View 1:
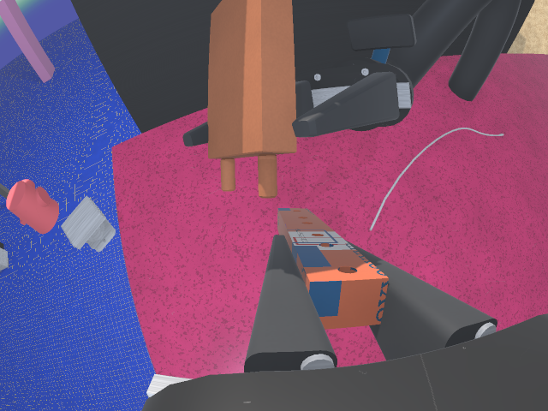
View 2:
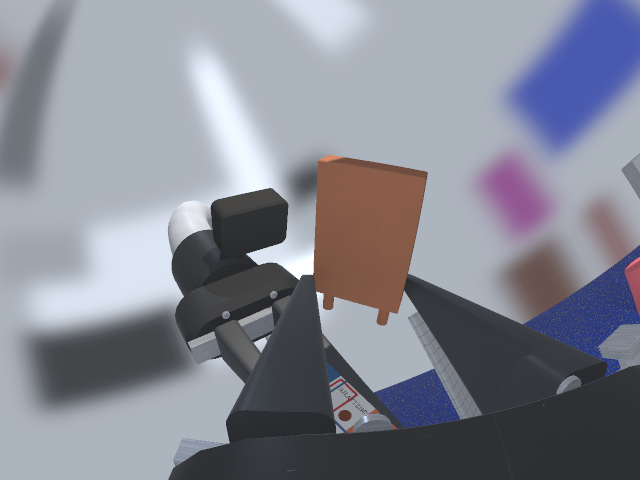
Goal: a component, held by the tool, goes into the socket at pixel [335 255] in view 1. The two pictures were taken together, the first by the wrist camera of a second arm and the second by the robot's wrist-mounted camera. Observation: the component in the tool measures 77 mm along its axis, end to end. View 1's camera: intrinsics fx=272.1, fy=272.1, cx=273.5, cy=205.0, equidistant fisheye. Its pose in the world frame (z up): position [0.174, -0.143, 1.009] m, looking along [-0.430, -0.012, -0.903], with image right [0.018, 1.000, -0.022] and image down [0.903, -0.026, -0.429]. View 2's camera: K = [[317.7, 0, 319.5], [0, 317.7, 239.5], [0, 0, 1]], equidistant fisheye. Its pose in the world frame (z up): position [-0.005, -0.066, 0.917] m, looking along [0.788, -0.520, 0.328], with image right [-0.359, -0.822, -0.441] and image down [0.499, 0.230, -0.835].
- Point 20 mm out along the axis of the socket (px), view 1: x=339, y=200
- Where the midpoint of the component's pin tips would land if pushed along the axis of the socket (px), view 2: x=350, y=342
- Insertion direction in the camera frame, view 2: [-0.02, 0.86, 0.51]

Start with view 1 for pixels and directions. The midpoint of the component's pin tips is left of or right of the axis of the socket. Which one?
Left

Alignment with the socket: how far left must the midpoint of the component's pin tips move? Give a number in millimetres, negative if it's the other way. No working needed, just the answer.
-31.9

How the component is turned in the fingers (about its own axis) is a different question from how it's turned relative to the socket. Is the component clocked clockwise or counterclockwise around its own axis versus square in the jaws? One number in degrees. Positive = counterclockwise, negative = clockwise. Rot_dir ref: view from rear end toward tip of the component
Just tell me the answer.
-25
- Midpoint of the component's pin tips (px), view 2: x=354, y=315
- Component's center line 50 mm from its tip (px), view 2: x=366, y=226

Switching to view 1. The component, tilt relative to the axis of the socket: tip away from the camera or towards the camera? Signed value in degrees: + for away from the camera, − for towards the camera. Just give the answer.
1

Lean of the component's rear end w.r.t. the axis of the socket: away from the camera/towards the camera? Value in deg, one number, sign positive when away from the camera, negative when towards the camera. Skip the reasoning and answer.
-1

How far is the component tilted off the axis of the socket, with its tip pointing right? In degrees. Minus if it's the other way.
2

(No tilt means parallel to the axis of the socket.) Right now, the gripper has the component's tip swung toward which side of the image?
Right

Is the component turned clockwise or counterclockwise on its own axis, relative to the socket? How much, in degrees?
Counterclockwise, 30°

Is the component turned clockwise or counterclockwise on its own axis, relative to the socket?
Counterclockwise
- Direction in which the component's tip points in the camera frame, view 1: [0.02, 0.99, 0.14]
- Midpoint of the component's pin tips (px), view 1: x=245, y=193
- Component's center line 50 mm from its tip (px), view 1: x=244, y=50
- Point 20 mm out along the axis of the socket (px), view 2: x=303, y=346
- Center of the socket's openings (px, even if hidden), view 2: x=303, y=371
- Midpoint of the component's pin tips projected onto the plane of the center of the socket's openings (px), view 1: x=245, y=255
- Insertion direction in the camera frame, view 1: [-0.02, 0.99, 0.13]

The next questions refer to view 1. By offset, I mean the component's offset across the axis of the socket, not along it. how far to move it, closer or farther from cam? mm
farther, 4.3 mm

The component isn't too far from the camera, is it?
No, it isn't.
